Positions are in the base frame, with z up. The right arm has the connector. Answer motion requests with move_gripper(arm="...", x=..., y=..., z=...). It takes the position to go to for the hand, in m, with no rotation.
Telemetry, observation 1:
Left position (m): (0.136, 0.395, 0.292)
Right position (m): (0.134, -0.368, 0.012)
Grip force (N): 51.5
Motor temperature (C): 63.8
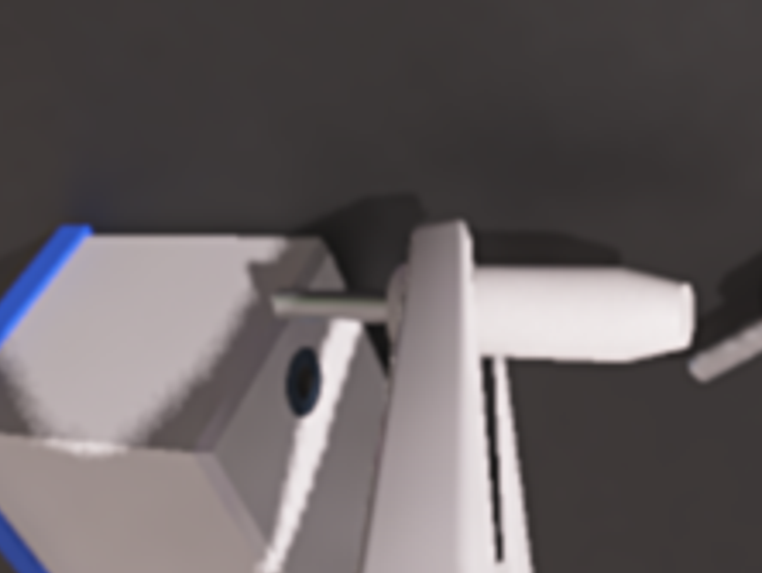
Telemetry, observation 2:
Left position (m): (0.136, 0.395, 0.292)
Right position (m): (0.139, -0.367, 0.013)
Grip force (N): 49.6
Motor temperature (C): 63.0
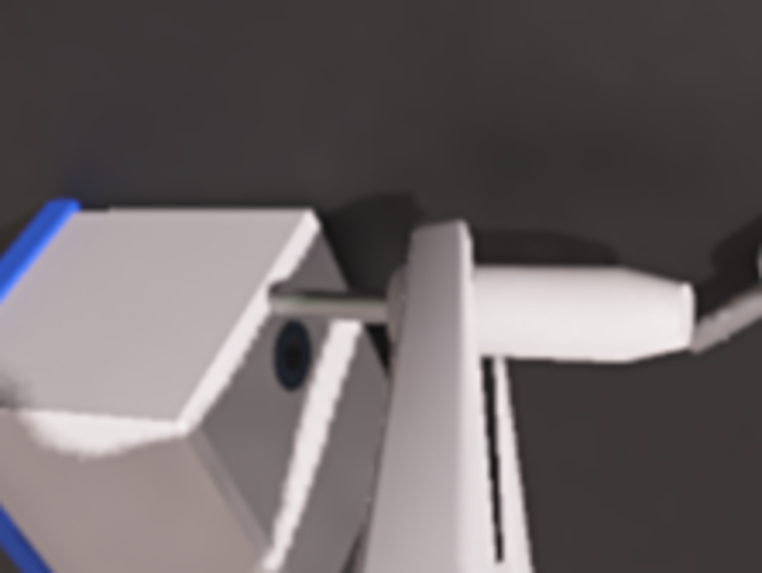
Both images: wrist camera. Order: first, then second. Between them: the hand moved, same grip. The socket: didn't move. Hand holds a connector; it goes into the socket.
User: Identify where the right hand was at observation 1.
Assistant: (0.134, -0.368, 0.012)
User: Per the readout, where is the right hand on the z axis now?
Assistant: 0.013 m
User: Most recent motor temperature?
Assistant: 63.0 C
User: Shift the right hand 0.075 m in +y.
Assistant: move_gripper(arm="right", x=0.139, y=-0.292, z=0.013)
